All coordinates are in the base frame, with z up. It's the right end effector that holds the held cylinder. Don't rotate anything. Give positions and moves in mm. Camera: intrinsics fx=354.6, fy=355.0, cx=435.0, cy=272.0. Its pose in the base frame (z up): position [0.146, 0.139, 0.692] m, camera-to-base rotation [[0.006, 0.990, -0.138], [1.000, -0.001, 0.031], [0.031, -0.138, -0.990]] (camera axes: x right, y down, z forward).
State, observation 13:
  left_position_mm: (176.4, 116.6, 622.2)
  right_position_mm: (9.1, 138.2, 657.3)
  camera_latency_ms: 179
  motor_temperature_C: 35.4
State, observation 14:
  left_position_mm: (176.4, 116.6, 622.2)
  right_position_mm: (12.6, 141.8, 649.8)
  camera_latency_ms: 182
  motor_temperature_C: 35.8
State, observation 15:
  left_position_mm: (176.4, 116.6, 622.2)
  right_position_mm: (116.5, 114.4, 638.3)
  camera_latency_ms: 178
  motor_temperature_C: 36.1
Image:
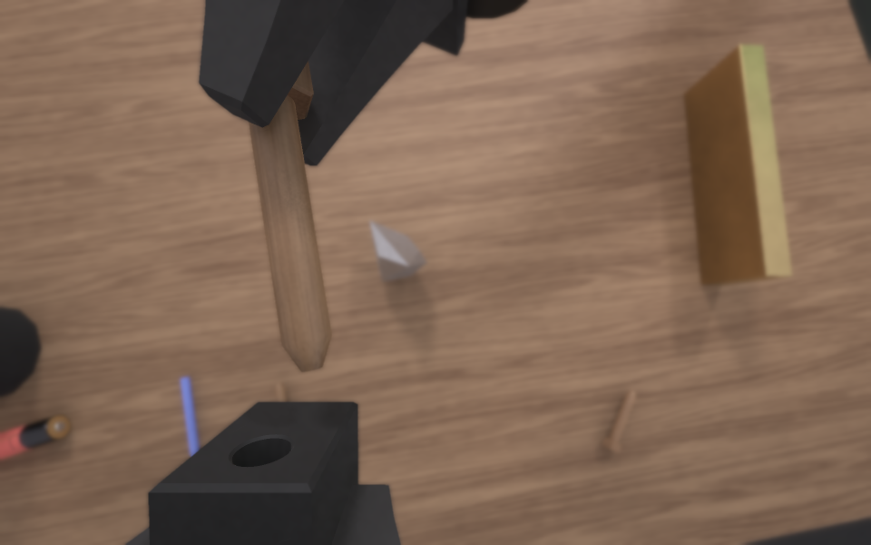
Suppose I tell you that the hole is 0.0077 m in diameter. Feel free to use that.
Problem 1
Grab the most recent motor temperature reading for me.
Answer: 36.1 C
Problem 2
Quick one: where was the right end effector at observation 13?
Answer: (9.1, 138.2, 657.3)
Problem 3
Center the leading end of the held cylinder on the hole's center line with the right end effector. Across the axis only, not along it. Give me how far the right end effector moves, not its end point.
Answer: (0.5, -6.3, 2.4)
